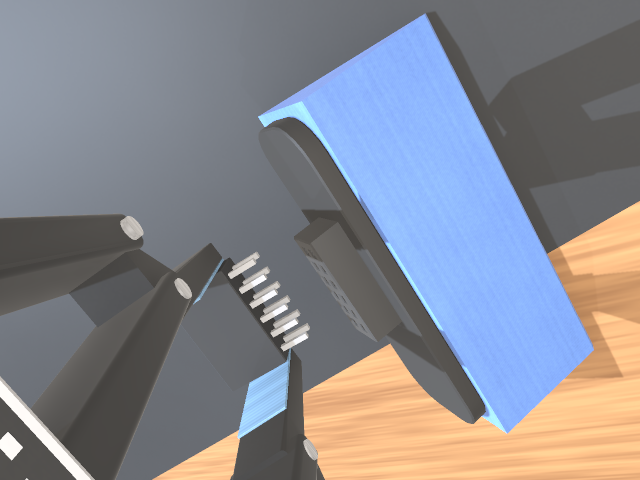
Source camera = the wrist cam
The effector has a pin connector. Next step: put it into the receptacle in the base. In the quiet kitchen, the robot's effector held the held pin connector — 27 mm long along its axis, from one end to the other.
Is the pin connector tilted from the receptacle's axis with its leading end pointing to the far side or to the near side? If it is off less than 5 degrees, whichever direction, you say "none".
Near side
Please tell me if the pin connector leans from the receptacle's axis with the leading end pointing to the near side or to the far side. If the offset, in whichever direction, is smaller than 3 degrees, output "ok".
Near side
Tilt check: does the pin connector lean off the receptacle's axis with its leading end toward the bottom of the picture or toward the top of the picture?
Down
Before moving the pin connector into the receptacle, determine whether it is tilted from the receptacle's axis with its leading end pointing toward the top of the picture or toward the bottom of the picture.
Down
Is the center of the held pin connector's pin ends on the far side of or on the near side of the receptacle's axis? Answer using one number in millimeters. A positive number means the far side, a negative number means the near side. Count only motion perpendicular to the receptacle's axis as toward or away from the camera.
5
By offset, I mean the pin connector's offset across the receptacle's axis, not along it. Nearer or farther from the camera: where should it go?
nearer
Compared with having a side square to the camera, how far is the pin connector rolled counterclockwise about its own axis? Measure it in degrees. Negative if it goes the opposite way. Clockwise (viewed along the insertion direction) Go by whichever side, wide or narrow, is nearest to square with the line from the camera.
-16
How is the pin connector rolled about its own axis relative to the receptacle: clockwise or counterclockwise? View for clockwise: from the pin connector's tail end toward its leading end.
Counterclockwise
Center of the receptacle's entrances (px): [334, 289]
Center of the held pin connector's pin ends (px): [282, 294]
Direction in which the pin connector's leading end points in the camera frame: [0.83, -0.50, -0.23]
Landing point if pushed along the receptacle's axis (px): [313, 269]
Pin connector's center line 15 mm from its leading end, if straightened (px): [239, 329]
